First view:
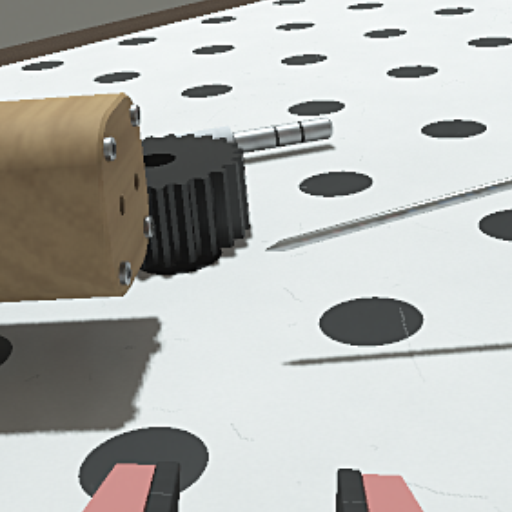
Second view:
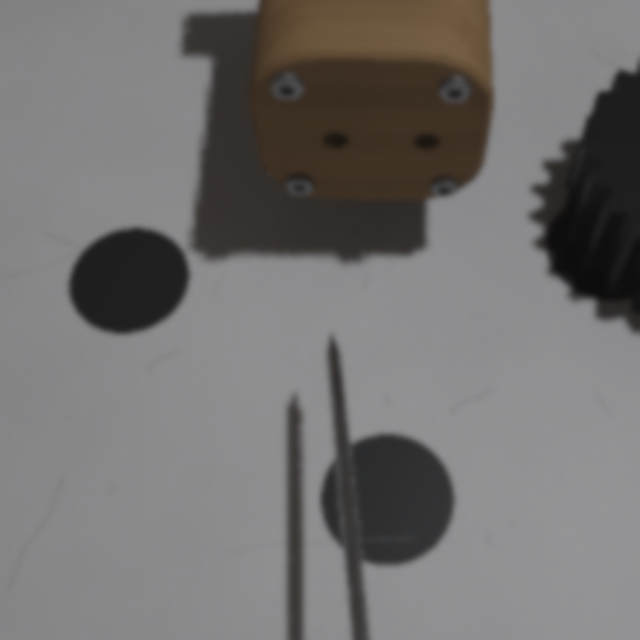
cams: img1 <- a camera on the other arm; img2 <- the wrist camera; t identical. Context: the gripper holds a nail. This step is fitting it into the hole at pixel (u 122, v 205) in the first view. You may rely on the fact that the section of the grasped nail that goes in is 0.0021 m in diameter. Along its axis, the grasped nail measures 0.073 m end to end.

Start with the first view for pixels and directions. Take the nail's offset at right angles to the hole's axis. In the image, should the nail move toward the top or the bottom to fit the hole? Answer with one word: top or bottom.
top
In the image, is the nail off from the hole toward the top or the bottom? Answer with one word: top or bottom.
bottom
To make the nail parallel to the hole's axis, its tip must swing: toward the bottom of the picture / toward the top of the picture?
Up
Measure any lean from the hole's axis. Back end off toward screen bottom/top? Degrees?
Toward screen top, 11.8°
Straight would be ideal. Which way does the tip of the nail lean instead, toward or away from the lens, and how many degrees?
Toward the lens, 3.4°
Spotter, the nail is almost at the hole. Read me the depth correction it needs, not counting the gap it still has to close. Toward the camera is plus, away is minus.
+4 mm
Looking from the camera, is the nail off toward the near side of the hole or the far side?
Far side
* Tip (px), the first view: [265, 250]
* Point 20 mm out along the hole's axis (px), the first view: [234, 198]
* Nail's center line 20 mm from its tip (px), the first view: [375, 220]
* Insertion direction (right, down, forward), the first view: [-0.99, 0.08, 0.10]
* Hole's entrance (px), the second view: [335, 140]
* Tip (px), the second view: [331, 333]
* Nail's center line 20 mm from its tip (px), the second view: [344, 468]
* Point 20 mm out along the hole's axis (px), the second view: [329, 269]
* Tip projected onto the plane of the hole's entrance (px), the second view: [338, 180]
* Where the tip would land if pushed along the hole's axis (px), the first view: [128, 257]
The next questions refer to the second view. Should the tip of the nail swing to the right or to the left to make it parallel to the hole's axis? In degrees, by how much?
6.7 degrees right
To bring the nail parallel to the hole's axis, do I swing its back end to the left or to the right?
Left
